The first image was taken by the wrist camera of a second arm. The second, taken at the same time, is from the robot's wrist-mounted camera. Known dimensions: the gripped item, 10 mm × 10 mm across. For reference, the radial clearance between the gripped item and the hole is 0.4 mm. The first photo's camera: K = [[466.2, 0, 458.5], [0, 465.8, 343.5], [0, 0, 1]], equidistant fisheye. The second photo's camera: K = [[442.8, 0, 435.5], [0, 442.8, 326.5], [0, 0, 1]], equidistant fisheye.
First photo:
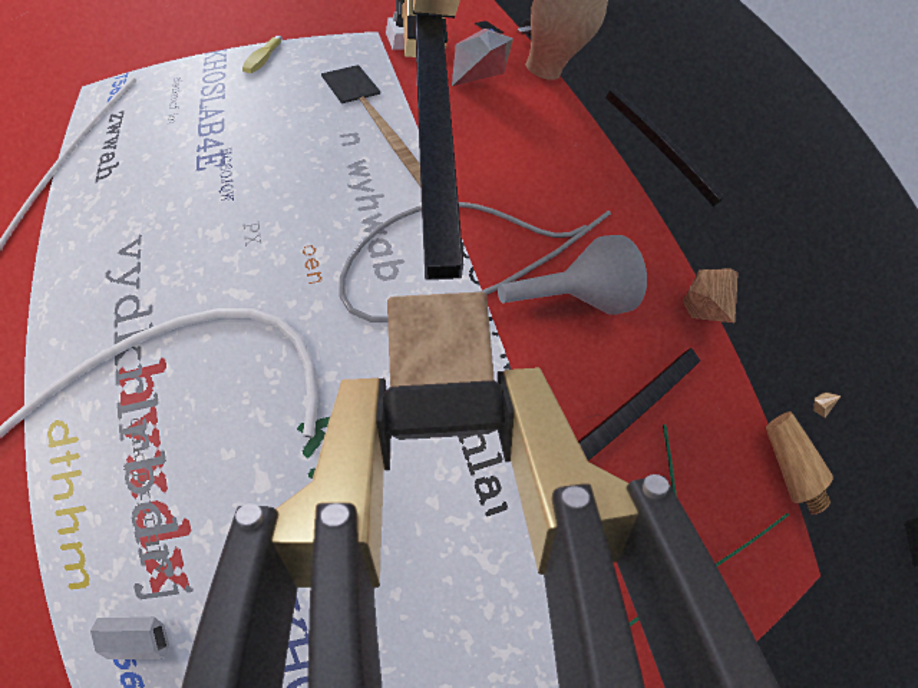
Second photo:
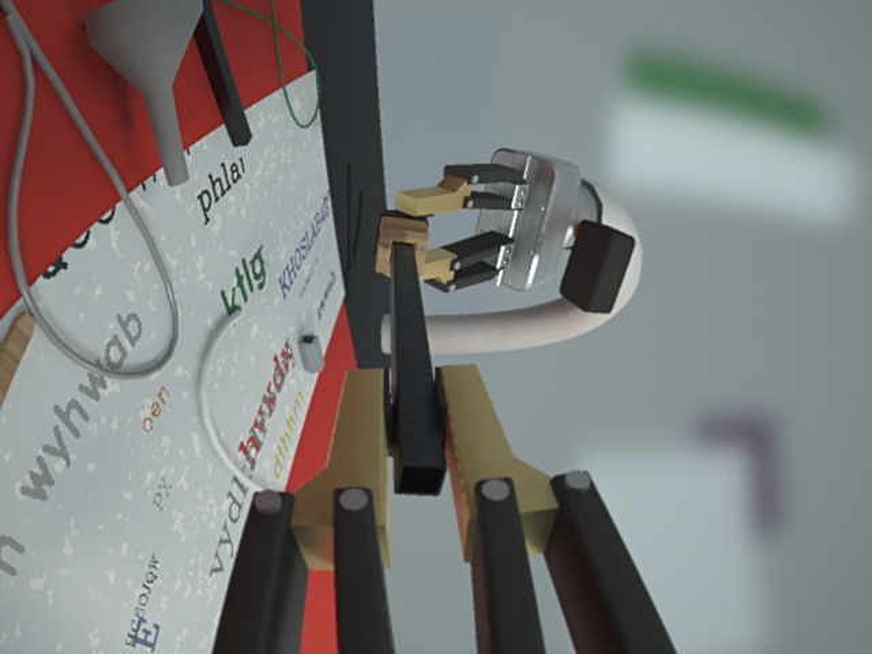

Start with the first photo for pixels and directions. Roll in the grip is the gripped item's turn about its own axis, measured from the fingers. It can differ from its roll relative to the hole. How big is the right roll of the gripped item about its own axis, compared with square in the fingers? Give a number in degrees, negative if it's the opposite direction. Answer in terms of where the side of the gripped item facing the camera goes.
-10
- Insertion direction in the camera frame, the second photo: [-0.10, -0.49, 0.87]
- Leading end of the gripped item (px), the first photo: (443, 272)
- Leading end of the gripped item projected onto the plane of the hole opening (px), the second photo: (401, 248)
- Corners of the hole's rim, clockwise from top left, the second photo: (392, 241), (414, 244), (411, 264), (389, 262)

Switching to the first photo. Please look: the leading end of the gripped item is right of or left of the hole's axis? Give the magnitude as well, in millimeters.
Right, 2.4 mm

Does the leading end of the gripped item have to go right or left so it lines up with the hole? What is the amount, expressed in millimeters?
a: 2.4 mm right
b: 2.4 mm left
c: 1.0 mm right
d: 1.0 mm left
b
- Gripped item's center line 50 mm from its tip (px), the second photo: (405, 303)
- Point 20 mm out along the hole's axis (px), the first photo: (432, 238)
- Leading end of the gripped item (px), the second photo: (402, 255)

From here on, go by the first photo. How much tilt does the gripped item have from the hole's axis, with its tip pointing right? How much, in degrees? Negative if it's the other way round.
0
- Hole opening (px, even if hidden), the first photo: (436, 309)
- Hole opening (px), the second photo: (402, 253)
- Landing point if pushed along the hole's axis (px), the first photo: (446, 309)

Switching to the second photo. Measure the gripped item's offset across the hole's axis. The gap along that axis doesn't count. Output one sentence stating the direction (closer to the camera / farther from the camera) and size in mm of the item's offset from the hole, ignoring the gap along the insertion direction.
The item is 2.5 mm closer to the camera.
